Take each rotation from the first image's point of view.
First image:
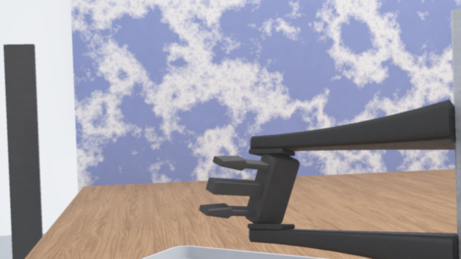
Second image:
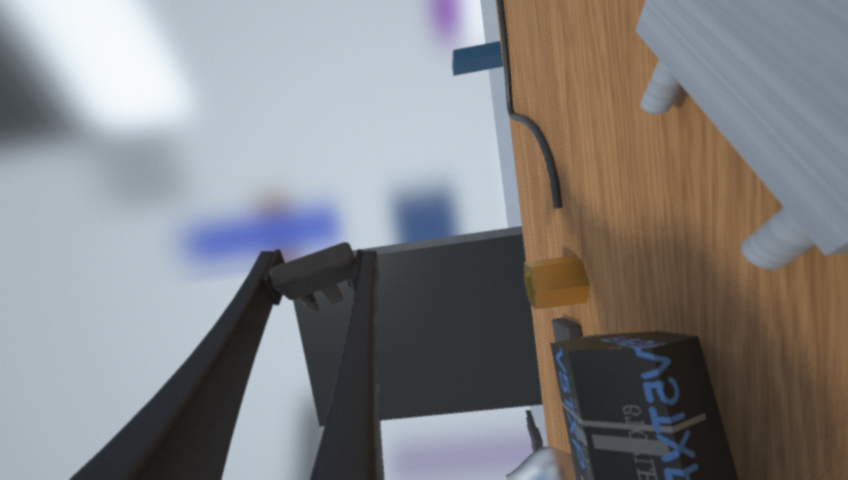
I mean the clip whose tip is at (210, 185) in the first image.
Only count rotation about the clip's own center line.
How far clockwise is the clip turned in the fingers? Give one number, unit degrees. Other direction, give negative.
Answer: 22
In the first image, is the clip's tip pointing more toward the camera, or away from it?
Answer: toward
